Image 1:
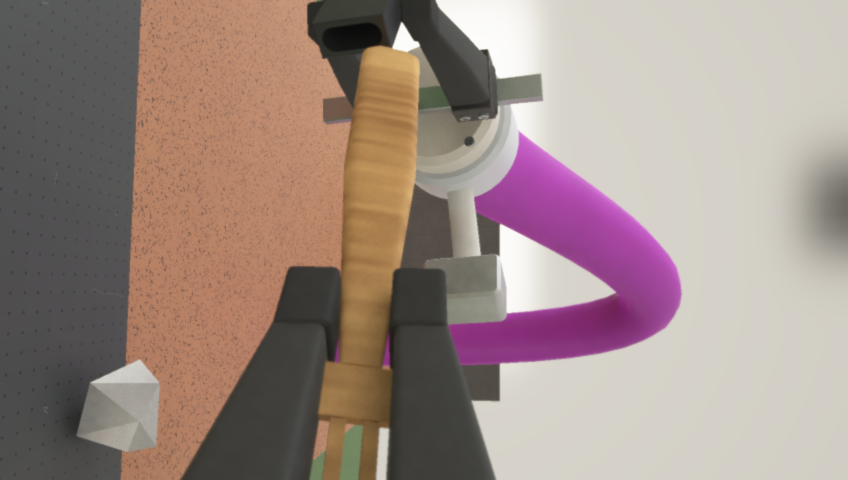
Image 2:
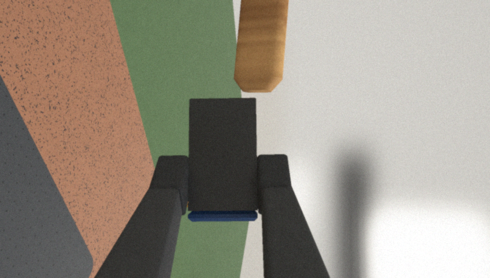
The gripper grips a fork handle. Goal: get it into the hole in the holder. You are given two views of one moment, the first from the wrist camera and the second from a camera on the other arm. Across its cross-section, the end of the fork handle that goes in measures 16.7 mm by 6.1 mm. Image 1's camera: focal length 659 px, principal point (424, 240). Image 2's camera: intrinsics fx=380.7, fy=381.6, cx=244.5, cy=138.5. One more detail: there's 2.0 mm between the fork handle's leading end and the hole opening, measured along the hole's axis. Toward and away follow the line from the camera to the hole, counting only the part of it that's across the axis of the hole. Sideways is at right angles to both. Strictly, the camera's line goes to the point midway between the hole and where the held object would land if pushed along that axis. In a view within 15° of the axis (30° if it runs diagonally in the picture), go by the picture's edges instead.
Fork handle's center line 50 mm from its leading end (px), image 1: (381, 156)
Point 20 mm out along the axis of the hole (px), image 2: (223, 45)
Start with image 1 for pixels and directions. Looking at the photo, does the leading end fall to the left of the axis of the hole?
No
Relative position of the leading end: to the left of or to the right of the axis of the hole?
Right
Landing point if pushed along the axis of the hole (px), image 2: (256, 97)
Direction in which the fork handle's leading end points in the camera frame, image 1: [0.01, -0.69, 0.72]
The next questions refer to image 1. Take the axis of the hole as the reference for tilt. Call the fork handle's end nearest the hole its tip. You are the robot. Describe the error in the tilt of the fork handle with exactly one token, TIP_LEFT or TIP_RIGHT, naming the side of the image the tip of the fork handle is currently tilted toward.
TIP_LEFT
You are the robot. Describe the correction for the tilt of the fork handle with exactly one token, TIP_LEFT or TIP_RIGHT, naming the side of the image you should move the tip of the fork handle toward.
TIP_RIGHT
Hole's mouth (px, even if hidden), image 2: (223, 101)
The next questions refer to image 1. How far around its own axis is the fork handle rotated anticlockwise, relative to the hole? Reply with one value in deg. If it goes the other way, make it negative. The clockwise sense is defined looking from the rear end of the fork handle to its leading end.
-22.8
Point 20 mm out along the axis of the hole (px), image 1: (337, 69)
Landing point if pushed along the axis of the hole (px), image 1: (392, 50)
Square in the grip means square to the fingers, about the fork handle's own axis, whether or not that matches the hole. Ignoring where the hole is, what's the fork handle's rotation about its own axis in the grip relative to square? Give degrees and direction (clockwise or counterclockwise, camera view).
10.5° clockwise
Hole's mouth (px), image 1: (351, 37)
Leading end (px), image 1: (391, 53)
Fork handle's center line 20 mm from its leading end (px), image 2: (261, 31)
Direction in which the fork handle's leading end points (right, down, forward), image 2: [-0.09, 0.99, -0.09]
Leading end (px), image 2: (256, 91)
